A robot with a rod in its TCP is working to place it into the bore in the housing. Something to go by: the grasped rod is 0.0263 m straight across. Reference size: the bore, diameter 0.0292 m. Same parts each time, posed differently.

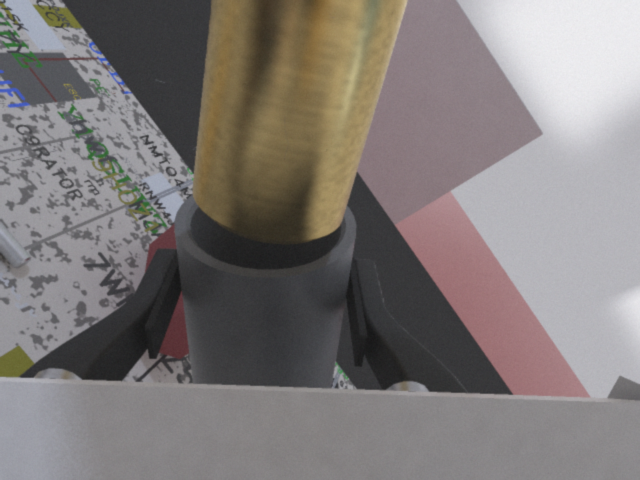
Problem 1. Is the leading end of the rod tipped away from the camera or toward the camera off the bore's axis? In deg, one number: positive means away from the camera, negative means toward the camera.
-4.0
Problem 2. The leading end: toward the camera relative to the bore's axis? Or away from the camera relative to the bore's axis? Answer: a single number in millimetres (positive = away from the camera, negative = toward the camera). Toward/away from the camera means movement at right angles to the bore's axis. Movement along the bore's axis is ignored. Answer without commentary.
-6.1
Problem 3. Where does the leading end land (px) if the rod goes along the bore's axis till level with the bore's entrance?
(267, 237)

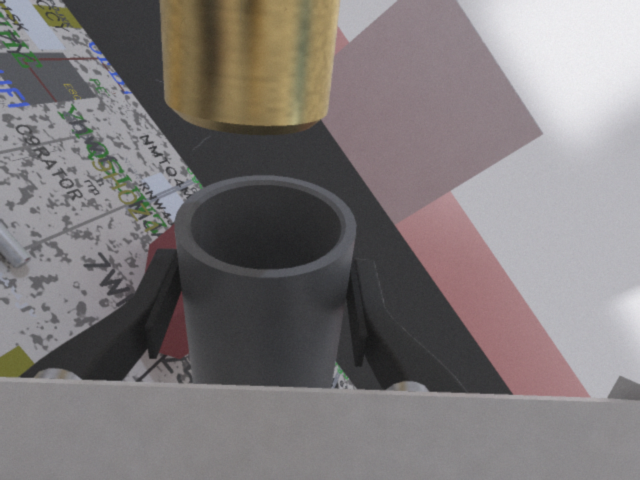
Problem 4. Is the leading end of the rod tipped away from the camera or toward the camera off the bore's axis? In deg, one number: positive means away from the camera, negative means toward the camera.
-7.3
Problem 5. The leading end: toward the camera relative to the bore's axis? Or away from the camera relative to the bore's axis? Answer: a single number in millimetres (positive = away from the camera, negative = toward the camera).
-0.4
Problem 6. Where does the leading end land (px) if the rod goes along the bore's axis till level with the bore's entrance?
(248, 219)

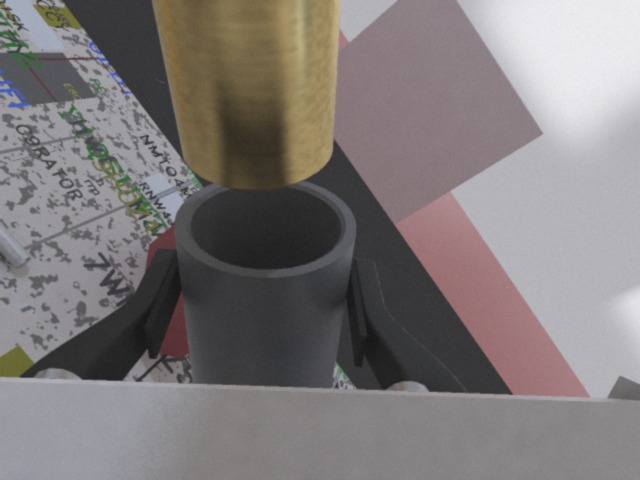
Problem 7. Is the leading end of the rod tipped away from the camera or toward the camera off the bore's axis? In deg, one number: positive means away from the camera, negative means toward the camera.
6.8
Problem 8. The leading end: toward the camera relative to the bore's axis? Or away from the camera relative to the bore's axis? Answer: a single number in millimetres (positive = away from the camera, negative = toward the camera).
1.1
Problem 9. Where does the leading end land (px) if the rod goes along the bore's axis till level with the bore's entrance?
(258, 215)

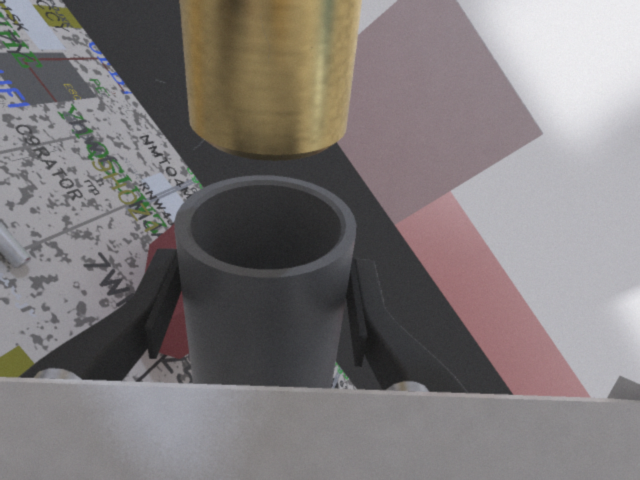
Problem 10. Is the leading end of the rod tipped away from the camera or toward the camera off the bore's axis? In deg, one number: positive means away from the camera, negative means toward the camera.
0.0
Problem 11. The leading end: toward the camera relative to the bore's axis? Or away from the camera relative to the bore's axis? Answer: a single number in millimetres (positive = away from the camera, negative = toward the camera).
0.0
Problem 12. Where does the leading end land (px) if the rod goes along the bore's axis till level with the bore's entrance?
(267, 218)

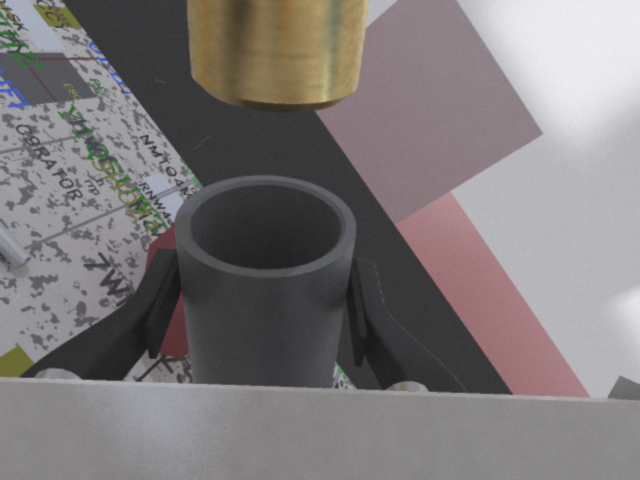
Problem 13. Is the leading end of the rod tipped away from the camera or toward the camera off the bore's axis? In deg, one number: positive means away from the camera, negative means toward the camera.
-1.1
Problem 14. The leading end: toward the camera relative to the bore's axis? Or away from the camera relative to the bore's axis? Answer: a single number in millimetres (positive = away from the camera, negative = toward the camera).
-0.3
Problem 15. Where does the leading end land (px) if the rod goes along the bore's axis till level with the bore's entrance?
(272, 219)

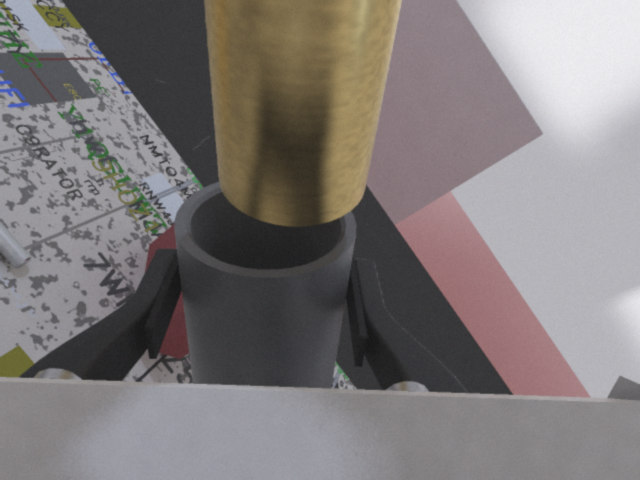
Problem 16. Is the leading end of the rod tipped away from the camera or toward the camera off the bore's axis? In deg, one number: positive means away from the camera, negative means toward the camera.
8.8
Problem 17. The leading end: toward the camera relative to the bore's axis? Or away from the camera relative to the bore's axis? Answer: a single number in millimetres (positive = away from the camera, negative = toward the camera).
-1.0
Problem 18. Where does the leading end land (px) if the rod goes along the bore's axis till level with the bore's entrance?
(290, 222)
